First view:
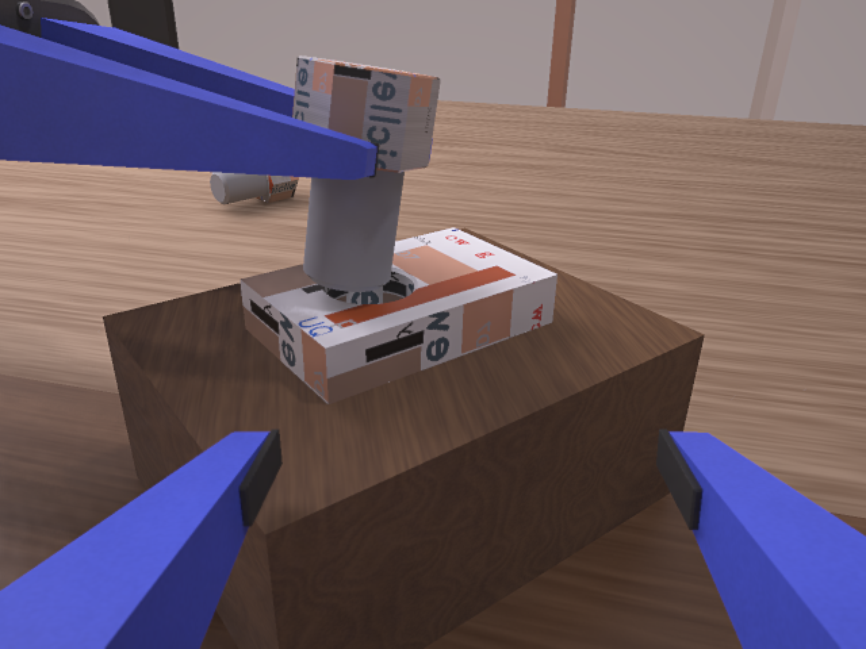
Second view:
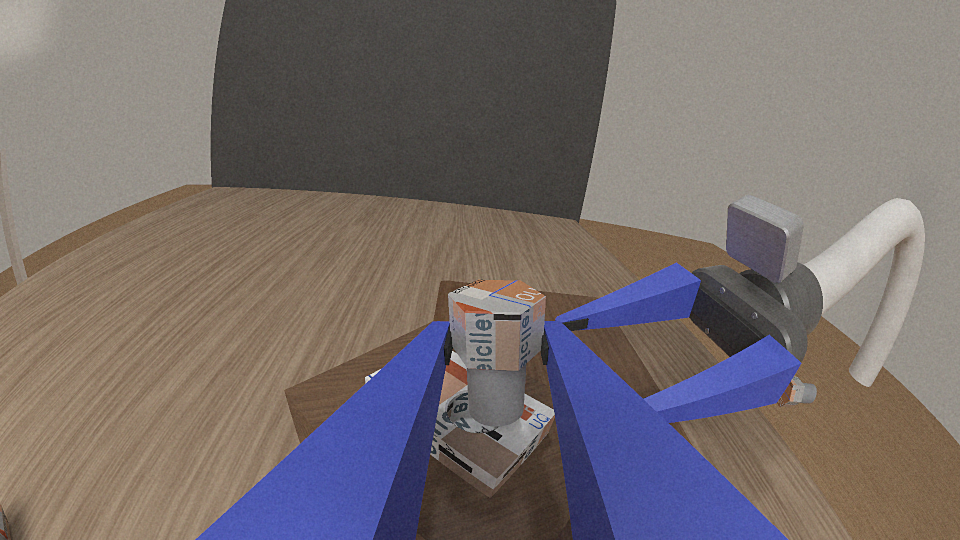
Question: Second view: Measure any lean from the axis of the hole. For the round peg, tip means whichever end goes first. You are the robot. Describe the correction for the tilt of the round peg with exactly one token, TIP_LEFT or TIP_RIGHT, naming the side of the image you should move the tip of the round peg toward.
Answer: TIP_LEFT
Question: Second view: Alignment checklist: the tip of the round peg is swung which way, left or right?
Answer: right
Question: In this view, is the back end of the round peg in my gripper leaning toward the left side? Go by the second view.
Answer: Yes
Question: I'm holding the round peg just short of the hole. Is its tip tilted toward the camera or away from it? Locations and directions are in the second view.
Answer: Toward the camera.
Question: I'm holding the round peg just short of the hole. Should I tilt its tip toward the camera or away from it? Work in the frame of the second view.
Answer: Away from the camera.
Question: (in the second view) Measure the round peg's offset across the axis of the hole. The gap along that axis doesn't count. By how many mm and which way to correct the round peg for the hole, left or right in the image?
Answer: 8.4 mm left
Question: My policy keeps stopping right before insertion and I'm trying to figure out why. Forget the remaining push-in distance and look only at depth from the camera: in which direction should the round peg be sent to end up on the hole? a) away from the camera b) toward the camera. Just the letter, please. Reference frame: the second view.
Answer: a
